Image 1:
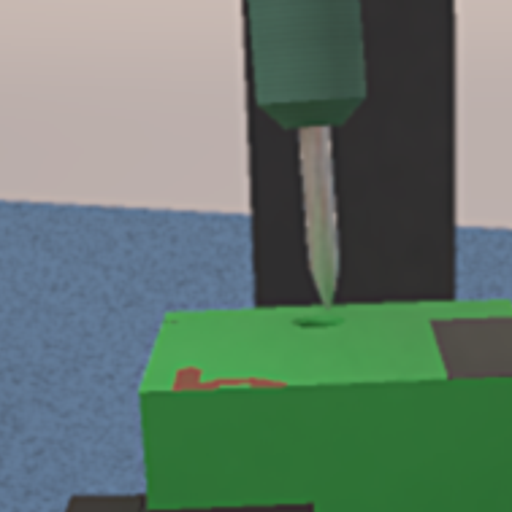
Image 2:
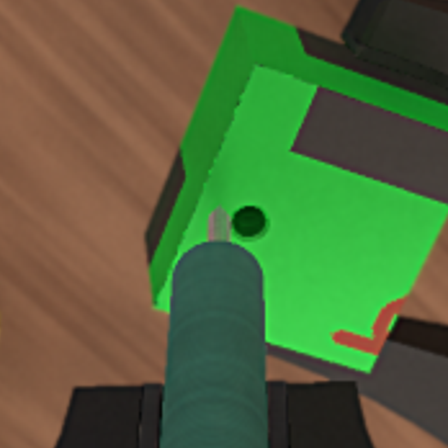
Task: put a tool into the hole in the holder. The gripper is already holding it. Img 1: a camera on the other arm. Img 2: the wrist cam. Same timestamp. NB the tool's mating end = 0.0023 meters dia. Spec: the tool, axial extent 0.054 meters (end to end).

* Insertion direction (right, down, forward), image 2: [-0.12, -0.54, 0.83]
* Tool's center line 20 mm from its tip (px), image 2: (217, 300)

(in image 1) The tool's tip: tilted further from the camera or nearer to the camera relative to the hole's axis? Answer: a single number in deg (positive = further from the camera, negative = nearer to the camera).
-6
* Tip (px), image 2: (219, 206)
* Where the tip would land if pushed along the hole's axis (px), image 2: (219, 205)
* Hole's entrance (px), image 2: (249, 223)
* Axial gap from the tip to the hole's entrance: 0 mm
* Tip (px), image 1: (327, 309)

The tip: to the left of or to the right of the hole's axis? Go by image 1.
Right
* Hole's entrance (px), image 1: (318, 321)

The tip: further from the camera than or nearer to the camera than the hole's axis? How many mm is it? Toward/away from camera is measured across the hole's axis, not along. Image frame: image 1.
4 mm further

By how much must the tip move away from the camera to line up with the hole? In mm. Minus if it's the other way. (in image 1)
-4
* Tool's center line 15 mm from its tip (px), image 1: (313, 118)
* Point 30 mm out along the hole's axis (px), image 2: (288, 375)
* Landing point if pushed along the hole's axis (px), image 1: (328, 311)
